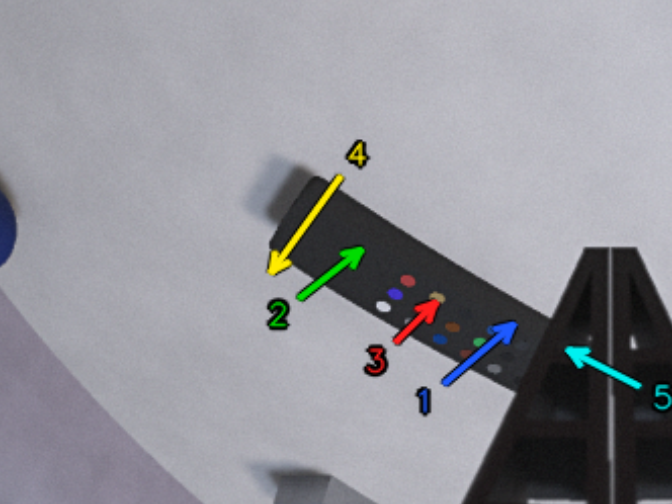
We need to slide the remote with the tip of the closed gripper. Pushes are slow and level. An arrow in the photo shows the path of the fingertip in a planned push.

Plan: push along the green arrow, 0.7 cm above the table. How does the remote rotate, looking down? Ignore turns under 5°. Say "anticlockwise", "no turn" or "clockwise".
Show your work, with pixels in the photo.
The push goes from (300, 297) to (360, 250).
In the photo, it goes mostly right.
The center of mass is at (434, 302).
The push's line passes above the center of mass.
Pushing right, above the center of mass, turns it clockwise.
Answer: clockwise
